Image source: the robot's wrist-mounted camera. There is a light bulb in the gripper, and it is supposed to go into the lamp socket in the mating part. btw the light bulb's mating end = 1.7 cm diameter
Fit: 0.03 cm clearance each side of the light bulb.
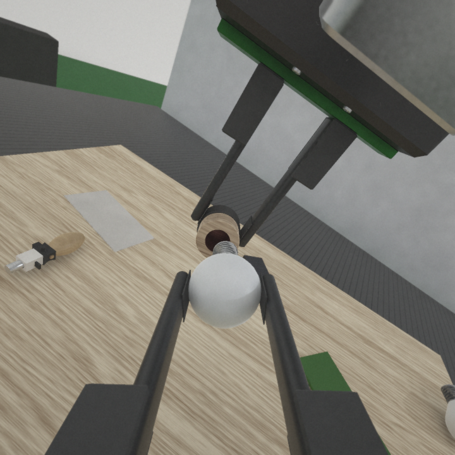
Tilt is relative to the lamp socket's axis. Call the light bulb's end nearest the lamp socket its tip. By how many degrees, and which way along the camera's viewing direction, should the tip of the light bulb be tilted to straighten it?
5° away from the camera

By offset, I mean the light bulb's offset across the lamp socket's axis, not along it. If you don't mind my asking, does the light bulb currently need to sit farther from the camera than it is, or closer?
closer

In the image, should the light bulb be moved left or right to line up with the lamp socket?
Left
